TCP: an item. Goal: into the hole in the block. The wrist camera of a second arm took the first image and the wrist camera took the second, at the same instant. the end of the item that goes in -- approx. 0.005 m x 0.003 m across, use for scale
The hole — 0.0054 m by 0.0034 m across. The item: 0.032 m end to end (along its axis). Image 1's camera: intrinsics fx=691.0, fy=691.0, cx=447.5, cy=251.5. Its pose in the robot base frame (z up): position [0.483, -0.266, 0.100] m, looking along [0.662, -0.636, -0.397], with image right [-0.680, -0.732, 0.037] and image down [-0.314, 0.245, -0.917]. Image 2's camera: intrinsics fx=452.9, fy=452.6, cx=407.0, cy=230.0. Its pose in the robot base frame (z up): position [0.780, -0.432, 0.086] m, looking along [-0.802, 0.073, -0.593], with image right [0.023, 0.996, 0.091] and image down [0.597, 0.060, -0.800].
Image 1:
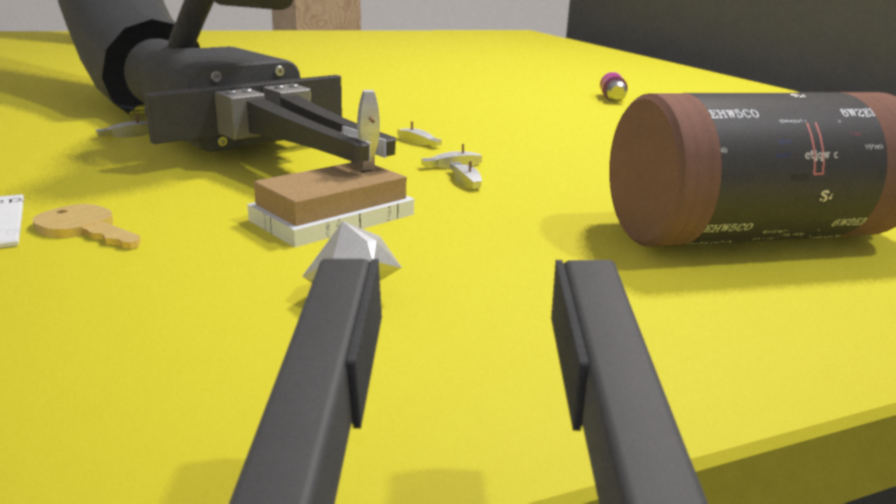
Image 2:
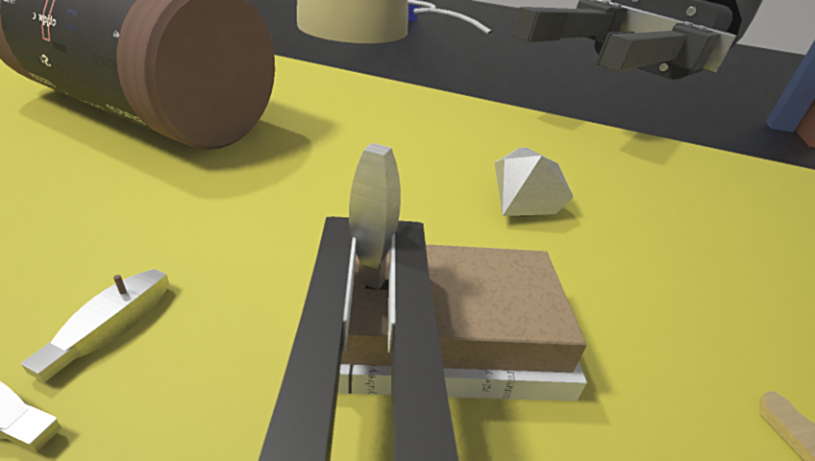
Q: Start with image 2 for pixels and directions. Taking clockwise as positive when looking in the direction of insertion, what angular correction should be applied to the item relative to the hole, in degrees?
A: -24°
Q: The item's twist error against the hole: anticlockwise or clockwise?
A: The twist error is clockwise.
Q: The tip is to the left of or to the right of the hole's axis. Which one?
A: left
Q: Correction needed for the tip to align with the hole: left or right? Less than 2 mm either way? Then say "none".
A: none
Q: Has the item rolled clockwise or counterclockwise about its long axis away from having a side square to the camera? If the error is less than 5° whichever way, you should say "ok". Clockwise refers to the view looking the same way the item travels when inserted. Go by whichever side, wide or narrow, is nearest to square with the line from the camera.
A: clockwise
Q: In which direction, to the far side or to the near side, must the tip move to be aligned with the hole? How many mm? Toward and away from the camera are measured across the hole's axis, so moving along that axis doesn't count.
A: 0 mm
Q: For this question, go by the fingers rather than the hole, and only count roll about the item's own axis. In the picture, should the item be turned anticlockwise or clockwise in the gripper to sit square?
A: anticlockwise
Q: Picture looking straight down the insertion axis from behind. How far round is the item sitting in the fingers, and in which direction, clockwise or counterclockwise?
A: 24° clockwise
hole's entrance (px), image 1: (365, 170)
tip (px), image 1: (368, 169)
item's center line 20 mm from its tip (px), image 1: (368, 121)
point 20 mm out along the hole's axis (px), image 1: (365, 122)
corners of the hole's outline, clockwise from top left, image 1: (357, 171), (368, 168), (373, 170), (362, 173)
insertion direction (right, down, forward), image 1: [-0.04, 0.92, 0.40]
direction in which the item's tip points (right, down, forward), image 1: [-0.06, 0.91, 0.40]
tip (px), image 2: (371, 282)
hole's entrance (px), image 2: (377, 283)
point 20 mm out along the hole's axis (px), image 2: (382, 209)
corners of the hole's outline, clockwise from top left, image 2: (365, 277), (389, 279), (389, 289), (364, 288)
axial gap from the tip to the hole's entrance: 1 mm
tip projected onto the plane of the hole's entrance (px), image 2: (371, 283)
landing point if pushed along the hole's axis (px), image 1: (368, 170)
